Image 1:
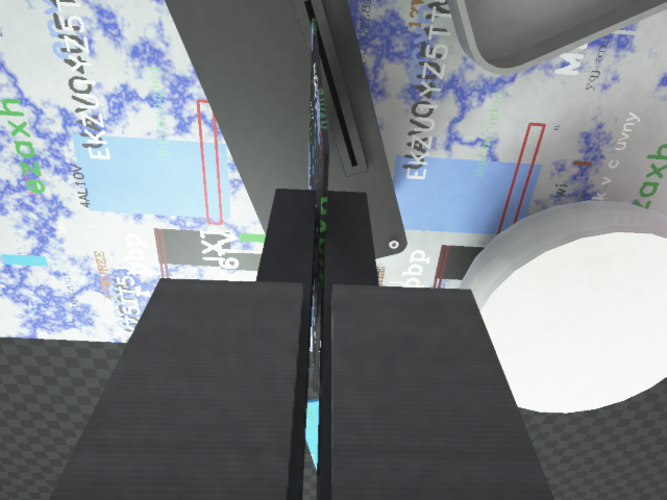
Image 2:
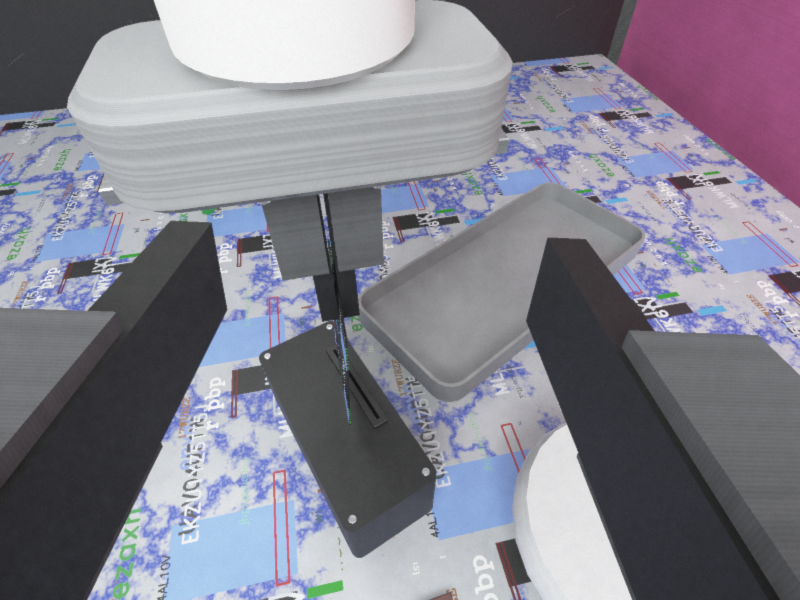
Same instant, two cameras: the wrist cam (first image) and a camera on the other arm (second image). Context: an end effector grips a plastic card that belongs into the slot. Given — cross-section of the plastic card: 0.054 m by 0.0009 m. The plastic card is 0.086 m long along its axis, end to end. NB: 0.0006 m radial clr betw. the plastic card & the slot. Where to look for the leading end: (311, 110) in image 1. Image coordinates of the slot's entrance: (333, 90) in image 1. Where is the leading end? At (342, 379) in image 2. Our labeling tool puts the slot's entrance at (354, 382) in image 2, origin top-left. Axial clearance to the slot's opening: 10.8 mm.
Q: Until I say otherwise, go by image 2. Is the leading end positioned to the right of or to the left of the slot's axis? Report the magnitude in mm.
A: left, 7 mm
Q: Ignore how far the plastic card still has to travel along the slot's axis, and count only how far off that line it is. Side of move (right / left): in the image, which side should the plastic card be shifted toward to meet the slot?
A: Right
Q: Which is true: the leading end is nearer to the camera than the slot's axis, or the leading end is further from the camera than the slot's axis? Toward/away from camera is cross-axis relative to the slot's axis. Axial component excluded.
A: nearer
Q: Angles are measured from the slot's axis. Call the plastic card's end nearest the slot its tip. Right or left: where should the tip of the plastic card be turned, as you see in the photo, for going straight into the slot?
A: right
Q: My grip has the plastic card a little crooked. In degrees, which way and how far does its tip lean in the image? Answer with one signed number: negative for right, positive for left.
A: 3°
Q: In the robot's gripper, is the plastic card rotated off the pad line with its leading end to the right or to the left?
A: left
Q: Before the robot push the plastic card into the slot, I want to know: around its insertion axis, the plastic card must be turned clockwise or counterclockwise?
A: Counterclockwise
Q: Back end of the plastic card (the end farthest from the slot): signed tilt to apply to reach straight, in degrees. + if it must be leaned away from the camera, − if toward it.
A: 5°
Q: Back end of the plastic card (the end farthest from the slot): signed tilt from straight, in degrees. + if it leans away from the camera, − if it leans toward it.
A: -5°
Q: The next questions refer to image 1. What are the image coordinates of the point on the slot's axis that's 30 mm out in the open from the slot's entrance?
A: (333, 117)
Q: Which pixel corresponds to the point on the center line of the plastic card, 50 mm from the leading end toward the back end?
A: (315, 190)
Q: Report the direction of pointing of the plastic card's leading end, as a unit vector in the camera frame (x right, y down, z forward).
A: [-0.06, -0.61, 0.79]
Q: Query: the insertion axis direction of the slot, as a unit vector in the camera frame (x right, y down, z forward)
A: [-0.01, -0.53, 0.84]
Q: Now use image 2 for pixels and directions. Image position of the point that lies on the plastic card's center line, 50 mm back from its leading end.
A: (339, 331)
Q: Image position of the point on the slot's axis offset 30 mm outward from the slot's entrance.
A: (350, 352)
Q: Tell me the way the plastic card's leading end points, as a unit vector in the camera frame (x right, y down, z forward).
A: [-0.07, 0.62, 0.78]
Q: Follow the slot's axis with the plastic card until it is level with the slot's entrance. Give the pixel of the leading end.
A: (344, 389)
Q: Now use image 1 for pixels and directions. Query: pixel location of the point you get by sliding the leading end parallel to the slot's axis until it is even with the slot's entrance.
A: (312, 101)
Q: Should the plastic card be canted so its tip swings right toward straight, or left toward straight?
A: Right
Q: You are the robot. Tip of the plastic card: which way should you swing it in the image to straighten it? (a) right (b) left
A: a
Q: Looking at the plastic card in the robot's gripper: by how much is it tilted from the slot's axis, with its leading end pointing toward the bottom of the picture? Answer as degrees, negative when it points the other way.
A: -5
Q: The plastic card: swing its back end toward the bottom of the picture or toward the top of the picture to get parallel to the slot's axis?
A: up
